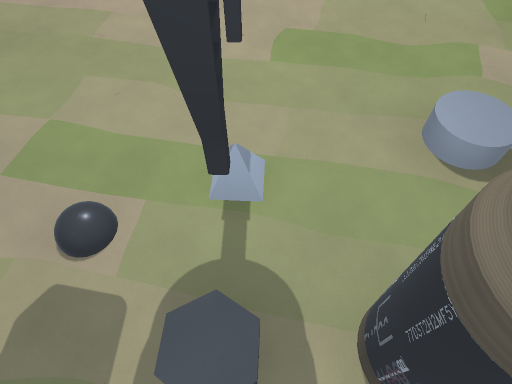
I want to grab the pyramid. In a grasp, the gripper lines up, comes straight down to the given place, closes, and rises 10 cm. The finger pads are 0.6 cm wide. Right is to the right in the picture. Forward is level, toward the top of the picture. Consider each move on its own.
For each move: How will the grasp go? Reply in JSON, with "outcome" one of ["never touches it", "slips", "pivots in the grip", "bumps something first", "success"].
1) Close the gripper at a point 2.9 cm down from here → {"outcome": "never touches it"}
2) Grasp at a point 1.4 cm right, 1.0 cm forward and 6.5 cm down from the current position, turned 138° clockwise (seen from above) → {"outcome": "slips"}
